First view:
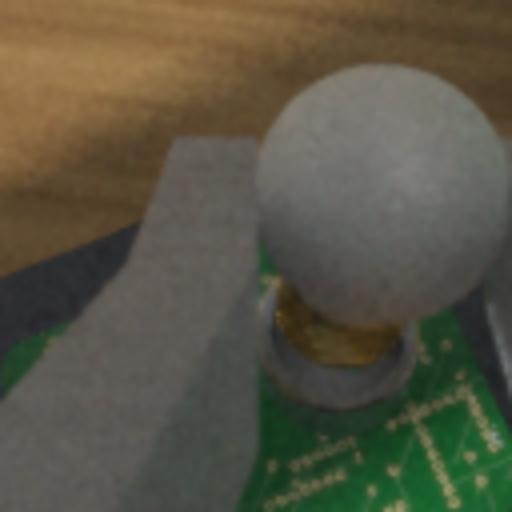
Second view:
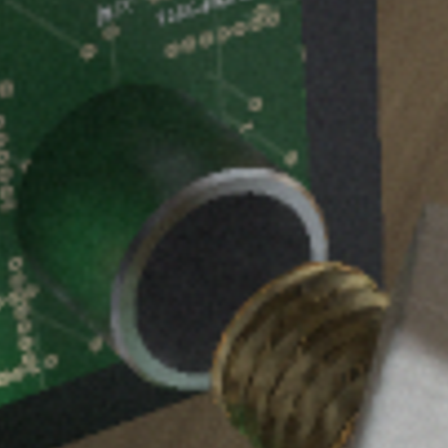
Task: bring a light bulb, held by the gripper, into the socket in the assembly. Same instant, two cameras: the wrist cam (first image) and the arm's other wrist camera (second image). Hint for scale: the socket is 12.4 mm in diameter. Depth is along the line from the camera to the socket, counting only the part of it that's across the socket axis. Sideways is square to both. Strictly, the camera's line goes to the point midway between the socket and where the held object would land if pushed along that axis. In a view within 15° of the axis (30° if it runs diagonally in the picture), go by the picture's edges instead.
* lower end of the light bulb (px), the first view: (340, 307)
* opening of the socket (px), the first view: (338, 328)
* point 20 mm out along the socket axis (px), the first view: (343, 271)
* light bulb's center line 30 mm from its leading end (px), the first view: (393, 162)
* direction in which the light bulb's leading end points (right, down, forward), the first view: [-0.08, 0.52, 0.85]
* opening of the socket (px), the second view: (225, 284)
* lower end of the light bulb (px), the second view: (289, 340)
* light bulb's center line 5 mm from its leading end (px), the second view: (338, 388)
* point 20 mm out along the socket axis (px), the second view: (405, 446)
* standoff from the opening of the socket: 7.3 mm
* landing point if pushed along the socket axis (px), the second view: (227, 284)
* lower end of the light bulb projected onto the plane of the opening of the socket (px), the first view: (338, 326)
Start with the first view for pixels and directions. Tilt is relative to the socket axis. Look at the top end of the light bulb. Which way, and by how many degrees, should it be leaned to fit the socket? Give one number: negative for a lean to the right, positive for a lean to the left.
+6.2°
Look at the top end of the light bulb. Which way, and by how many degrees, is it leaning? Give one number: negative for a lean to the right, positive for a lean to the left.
-6.2°
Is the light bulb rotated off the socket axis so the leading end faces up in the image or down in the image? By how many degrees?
down, 6.4°
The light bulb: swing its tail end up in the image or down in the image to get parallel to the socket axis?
down
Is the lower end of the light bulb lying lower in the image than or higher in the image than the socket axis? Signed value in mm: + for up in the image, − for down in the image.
+0.2
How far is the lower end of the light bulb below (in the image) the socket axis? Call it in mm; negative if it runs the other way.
-0.2
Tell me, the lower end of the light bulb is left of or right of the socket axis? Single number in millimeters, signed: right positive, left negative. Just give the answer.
0.0
